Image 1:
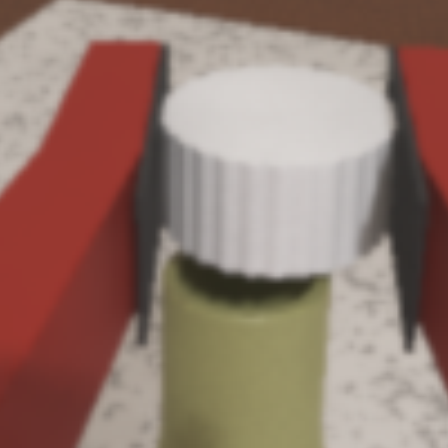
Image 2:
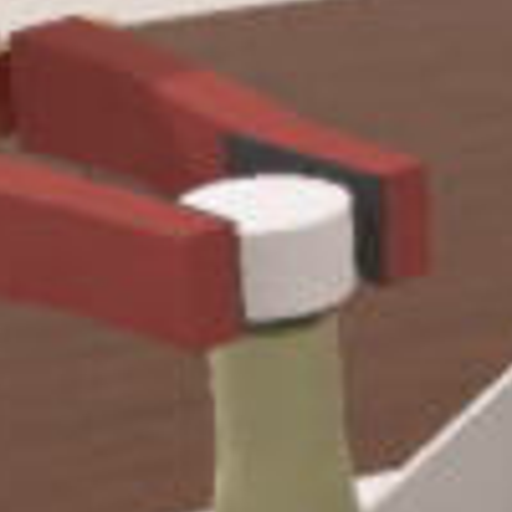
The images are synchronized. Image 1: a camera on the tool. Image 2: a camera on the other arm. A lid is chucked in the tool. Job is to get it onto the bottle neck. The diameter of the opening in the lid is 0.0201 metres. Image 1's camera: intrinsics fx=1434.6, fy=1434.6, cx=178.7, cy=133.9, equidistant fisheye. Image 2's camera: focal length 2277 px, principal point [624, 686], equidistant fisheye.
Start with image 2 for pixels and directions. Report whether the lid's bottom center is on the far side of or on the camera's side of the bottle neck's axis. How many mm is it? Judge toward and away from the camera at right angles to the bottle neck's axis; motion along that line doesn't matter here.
camera's side, 4.4 mm
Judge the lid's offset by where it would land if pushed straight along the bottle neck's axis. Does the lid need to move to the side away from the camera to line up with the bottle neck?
Yes
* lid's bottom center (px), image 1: [275, 217]
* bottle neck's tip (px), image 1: [246, 272]
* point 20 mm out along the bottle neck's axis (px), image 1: [251, 110]
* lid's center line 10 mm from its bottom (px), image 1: [278, 136]
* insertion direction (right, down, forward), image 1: [0.00, 0.90, 0.44]
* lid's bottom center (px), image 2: [266, 288]
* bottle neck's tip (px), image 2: [271, 311]
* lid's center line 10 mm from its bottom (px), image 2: [262, 223]
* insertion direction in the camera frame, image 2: [0.00, 0.86, 0.51]
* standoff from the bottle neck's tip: 5.4 mm
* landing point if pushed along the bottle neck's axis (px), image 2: [269, 322]
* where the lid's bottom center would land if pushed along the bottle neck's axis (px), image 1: [273, 257]
